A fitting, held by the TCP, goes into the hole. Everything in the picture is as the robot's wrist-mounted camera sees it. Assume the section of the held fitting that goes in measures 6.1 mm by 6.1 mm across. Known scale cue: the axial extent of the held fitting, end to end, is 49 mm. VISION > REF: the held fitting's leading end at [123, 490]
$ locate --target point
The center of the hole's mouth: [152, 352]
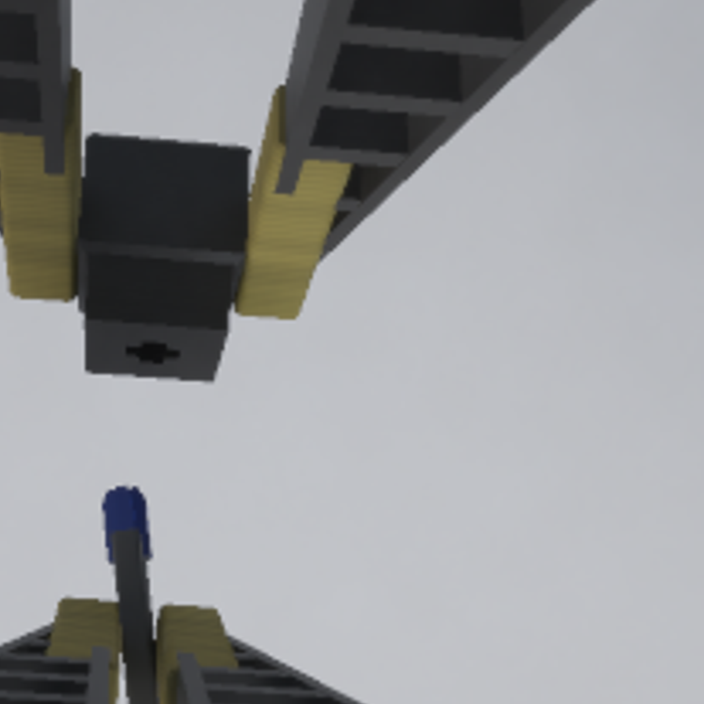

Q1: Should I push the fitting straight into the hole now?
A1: No. Tilt the fitting's tail end 9 deg to the left and 2 deg away from the viewer, pivoting on its tip. Twist it 8 deg clockwise, as seen from its tail end. Move the fitting 2.7 mm to the right and 24.0 mm toward the viewer. Then slide it straight in.
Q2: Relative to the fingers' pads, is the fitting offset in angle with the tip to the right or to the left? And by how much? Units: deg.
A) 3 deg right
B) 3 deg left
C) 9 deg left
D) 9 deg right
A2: C
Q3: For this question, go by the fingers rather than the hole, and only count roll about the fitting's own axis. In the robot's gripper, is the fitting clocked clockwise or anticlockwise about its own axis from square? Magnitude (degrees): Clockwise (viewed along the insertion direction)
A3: Unclear from this view: probably between 18 deg clockwise and 19 deg anticlockwise. A closer look or another angle would help.
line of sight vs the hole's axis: 67 deg
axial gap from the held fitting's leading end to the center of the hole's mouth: 11.1 mm
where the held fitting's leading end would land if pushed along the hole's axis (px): [128, 415]
